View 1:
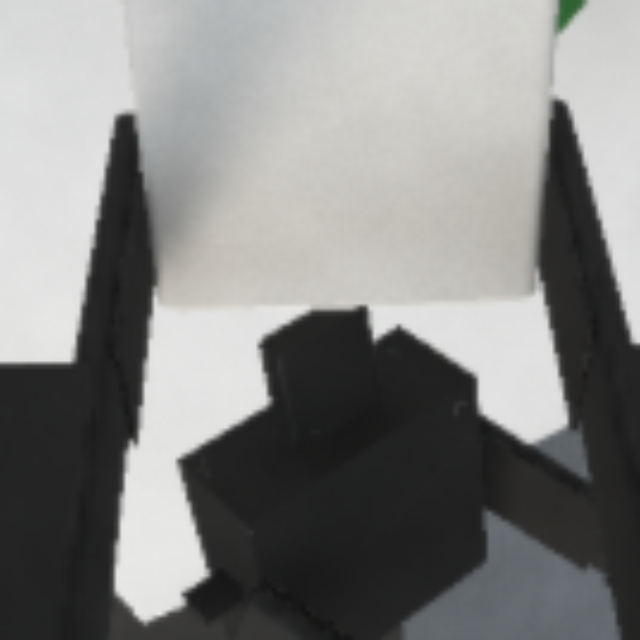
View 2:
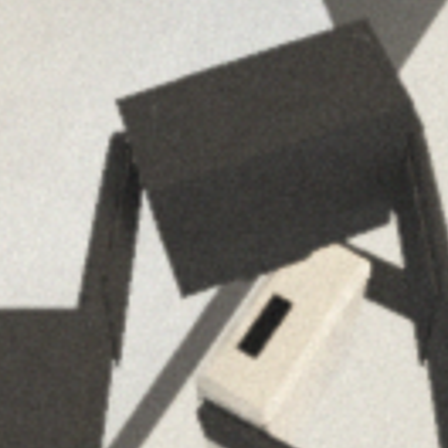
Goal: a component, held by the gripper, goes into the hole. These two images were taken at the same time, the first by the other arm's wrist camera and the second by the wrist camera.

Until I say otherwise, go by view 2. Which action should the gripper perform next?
Swing the component's rear end 2 degrees right and 5 degrees away from the camera, pivoting on its tip. Turn it 37 degrees counterclockwise, as seen from its rear end. Shift the component 1.2 mm left and 8.6 mm toward the camera. Then guide it straight in.
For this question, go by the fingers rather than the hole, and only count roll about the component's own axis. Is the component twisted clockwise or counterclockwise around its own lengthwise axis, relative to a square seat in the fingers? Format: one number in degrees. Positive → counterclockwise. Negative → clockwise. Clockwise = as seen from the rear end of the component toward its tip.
+20
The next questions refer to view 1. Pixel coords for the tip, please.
[313, 322]
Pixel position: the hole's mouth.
[377, 257]
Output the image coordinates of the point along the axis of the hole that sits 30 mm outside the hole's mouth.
[377, 438]
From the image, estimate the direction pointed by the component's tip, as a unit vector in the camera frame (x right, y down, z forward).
[-0.12, -0.83, -0.55]
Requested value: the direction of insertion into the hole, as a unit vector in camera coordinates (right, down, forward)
[-0.03, -0.83, -0.55]
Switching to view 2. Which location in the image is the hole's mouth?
[265, 325]
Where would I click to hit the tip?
[273, 260]
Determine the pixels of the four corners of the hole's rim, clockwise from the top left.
[274, 291], [295, 303], [256, 361], [234, 348]
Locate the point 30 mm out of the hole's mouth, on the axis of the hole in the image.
[267, 254]
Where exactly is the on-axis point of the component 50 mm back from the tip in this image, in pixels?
[264, 123]
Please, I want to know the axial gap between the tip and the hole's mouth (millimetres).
12.3 mm
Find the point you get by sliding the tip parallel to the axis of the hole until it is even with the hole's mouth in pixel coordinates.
[272, 288]
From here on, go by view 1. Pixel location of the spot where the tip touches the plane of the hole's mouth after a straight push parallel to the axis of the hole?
[310, 243]
